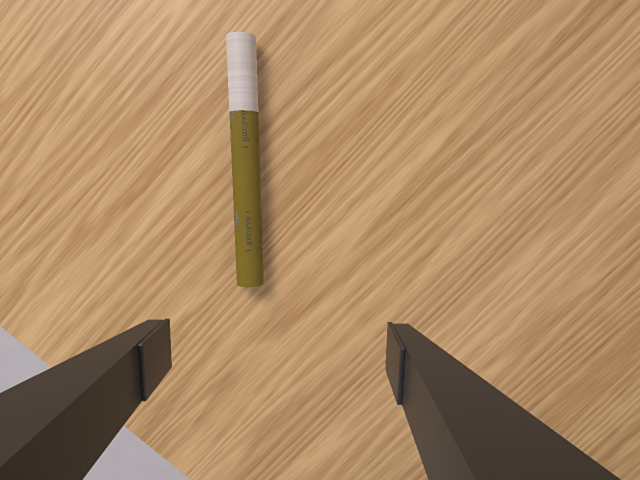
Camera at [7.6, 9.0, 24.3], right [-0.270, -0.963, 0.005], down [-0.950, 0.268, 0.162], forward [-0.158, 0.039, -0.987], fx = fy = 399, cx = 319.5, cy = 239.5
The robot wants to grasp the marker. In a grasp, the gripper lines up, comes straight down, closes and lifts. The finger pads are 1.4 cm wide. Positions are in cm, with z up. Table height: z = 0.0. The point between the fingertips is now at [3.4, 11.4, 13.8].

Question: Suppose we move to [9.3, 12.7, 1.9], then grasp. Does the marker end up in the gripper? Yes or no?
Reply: No

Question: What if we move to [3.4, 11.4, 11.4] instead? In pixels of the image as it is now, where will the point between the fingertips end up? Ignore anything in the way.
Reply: [285, 314]

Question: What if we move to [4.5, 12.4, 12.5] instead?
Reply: [241, 304]

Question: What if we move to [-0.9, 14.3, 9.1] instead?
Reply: [252, 409]

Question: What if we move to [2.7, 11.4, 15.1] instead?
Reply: [282, 393]

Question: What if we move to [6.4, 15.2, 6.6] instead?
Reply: [194, 238]

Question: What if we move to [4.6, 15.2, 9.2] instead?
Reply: [187, 292]

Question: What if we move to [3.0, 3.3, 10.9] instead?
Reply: [513, 259]
